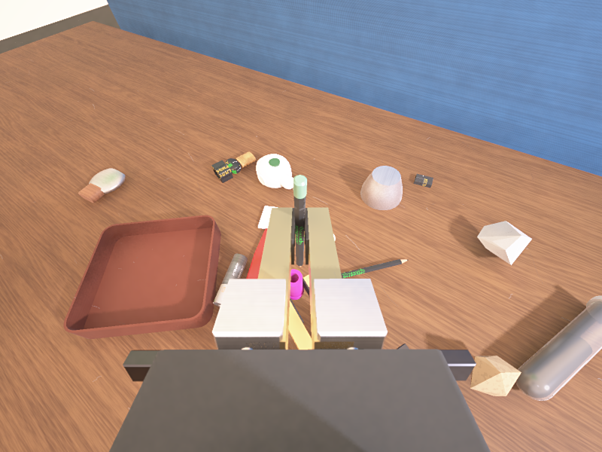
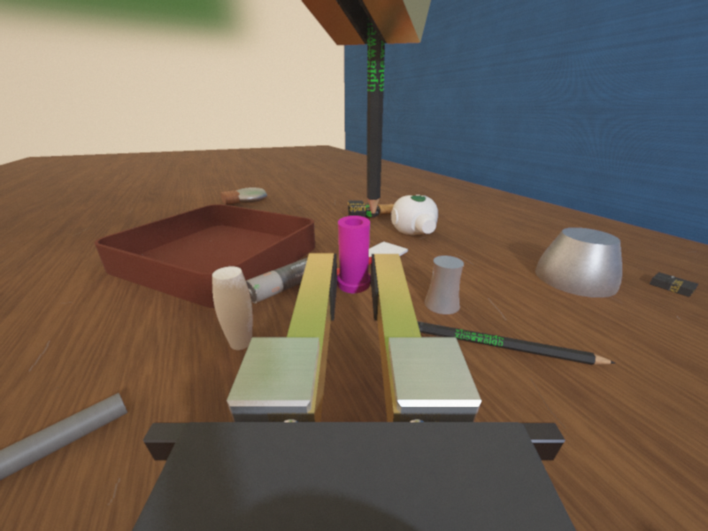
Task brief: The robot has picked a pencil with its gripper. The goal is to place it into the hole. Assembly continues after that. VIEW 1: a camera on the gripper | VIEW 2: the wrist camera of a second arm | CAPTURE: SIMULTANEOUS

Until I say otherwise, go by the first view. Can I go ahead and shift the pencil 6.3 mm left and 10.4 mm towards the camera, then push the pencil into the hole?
Not yet. Tilt the pencil's tail end 3° away from the camera, pivoting on its leading end. Then make that move, and push it straight in.
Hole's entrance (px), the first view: [293, 277]
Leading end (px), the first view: [299, 266]
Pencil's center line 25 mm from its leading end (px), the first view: [299, 257]
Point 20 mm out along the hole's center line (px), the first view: [292, 269]
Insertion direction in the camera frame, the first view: [0.00, 0.51, 0.86]
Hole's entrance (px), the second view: [354, 222]
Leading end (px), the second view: [373, 217]
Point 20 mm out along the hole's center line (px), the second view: [354, 184]
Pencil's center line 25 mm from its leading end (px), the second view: [374, 171]
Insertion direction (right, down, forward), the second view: [0.00, 0.85, 0.52]
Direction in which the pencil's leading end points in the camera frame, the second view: [0.02, 0.82, 0.57]
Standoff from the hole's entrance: 0.2 mm
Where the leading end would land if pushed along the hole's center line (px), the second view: [373, 217]
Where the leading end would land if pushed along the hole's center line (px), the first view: [299, 266]
